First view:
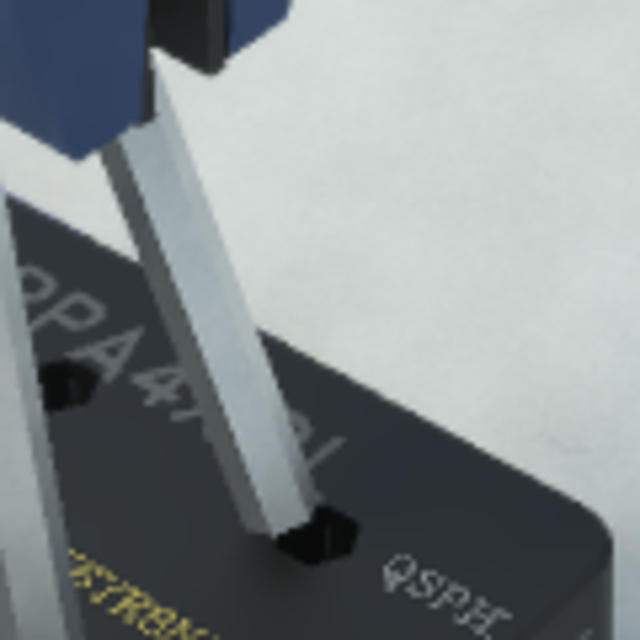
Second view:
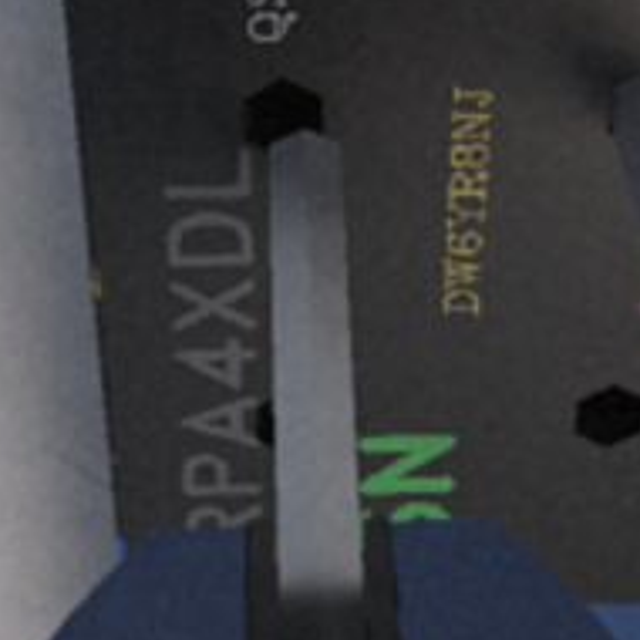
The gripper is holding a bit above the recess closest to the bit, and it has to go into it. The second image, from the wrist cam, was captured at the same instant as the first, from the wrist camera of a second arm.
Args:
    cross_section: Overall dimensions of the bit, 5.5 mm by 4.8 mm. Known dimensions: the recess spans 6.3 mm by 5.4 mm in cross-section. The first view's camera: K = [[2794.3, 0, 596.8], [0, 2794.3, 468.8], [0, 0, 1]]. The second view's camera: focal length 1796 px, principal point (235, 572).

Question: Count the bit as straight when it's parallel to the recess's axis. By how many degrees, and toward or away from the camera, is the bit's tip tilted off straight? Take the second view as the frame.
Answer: 18 degrees, toward the camera.
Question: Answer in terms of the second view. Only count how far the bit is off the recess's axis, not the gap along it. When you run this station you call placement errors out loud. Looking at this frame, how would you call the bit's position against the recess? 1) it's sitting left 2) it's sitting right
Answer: 2
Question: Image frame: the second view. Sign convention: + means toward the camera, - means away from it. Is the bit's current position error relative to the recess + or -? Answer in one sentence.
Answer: The error is -.
